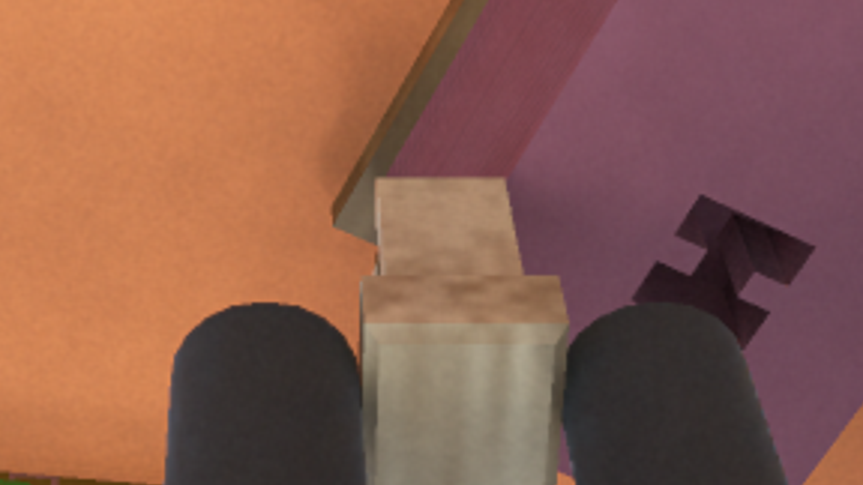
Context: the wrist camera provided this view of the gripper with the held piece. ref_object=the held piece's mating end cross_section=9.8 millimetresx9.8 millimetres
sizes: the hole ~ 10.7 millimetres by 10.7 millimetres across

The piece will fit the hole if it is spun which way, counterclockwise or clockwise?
clockwise
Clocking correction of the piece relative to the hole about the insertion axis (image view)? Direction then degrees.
CW 26.3 deg
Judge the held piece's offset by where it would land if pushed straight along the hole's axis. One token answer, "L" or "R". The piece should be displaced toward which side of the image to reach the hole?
R
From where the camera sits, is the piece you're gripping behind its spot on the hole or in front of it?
In front
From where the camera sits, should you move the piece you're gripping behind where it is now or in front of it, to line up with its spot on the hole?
Behind
